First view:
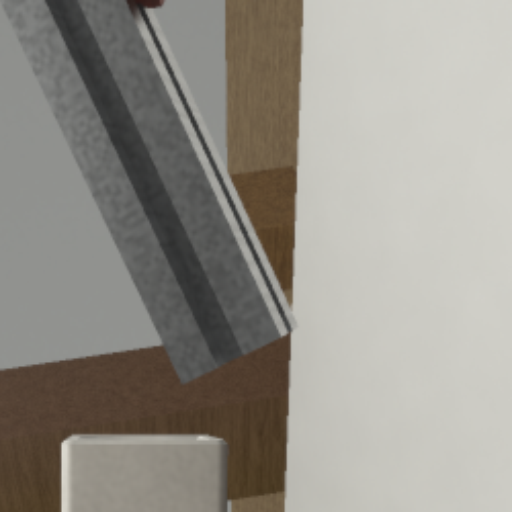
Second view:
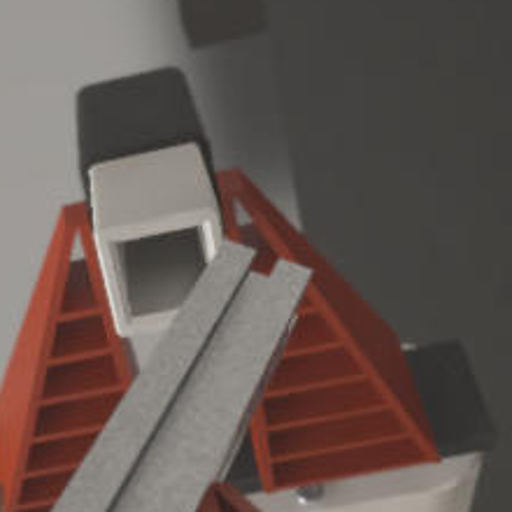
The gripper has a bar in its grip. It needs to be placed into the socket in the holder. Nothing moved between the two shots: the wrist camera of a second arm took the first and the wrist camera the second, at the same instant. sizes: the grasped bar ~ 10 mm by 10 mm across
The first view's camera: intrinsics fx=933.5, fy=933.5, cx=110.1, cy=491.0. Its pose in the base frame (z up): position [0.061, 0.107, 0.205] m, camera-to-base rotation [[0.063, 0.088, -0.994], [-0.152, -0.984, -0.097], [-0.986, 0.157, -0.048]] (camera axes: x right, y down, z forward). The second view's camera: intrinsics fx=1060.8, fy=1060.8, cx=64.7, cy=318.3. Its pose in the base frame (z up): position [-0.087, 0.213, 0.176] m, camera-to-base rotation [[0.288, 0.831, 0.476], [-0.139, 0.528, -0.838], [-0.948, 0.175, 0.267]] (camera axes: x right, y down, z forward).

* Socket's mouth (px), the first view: (142, 437)
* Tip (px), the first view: (242, 355)
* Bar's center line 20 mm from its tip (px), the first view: (150, 158)
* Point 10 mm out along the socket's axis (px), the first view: (142, 331)
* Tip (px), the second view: (257, 290)
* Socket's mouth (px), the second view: (167, 275)
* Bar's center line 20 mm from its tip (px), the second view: (198, 397)
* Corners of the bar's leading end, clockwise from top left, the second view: (224, 239), (312, 270), (289, 340), (206, 310)
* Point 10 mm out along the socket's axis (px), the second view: (175, 317)
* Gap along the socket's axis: 8 mm
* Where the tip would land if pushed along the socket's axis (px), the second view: (246, 259)
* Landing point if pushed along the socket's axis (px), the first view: (241, 437)
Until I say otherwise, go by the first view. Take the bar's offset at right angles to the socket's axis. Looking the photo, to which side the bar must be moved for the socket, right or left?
Left
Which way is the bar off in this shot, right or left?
It's off to the right.
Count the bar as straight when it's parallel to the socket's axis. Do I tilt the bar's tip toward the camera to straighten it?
Yes.
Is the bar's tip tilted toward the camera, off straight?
No.
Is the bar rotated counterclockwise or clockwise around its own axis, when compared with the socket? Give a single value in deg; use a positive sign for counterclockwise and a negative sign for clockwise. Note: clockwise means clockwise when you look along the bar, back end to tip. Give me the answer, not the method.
-22
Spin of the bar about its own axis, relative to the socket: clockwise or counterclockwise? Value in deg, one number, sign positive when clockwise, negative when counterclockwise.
22
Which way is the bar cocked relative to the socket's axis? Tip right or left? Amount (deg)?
26° right
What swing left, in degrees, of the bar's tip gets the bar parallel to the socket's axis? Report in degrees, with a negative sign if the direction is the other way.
26
